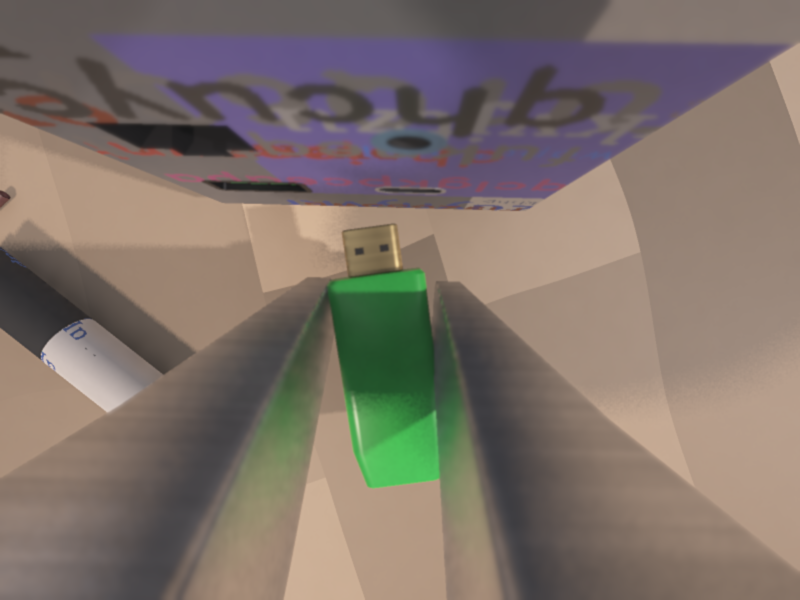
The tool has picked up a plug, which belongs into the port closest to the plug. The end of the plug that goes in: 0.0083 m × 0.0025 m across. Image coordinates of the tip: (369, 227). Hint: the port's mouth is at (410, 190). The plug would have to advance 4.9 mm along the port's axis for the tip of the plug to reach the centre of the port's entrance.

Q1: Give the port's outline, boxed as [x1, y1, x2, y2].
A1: [379, 187, 441, 193]
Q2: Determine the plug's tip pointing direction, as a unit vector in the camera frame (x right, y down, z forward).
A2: [-0.13, -0.98, -0.13]
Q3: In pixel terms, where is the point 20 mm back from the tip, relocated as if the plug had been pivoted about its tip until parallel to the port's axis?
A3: (365, 361)
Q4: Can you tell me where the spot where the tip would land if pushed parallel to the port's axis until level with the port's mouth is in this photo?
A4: (370, 193)
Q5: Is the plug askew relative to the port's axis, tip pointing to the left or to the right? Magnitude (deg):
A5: 9.5° left
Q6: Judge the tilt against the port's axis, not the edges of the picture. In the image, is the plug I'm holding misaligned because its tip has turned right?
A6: No
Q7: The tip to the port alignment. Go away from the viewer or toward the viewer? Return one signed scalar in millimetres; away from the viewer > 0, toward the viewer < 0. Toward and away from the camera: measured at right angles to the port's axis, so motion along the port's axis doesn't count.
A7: -3.0
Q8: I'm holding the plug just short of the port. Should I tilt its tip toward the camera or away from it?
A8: Away from the camera.
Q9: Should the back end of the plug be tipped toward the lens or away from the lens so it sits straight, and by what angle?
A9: Toward the lens, 4.4°
